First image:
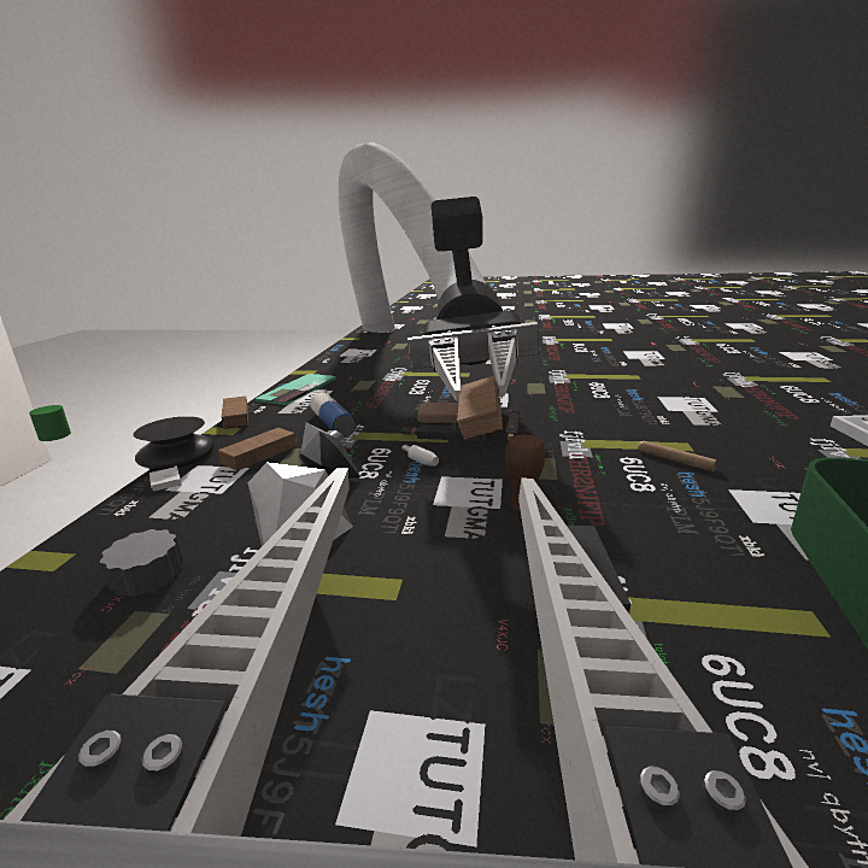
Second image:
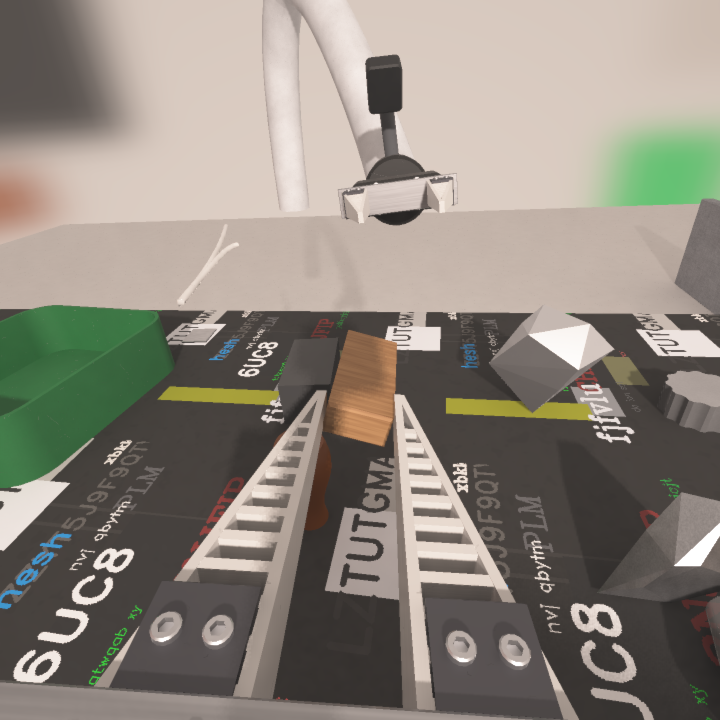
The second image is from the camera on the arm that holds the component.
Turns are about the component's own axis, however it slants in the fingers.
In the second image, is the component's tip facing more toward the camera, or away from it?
Away

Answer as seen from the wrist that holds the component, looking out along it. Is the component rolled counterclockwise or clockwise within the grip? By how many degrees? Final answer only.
12° clockwise

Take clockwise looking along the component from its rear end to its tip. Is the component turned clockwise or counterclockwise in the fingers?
Clockwise

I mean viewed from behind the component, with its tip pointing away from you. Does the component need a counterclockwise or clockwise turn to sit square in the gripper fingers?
Counterclockwise

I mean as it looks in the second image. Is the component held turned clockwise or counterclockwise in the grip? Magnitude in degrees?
12° clockwise
